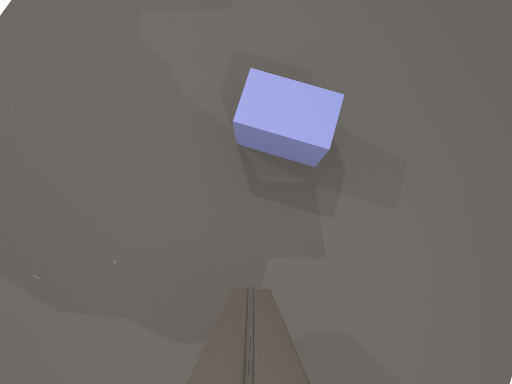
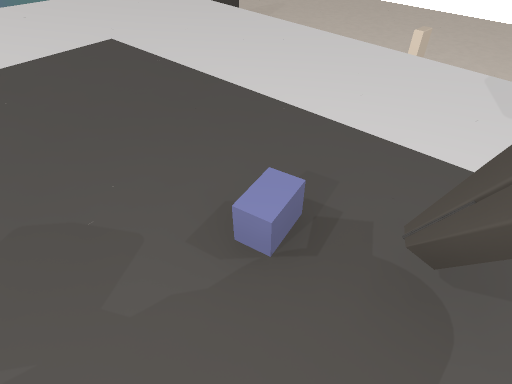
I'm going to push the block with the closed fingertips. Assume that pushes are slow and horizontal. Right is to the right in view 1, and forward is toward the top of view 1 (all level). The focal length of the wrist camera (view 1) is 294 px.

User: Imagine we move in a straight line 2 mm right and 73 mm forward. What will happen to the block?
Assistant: It slides, and turns clockwise by about 50° (seen from above).
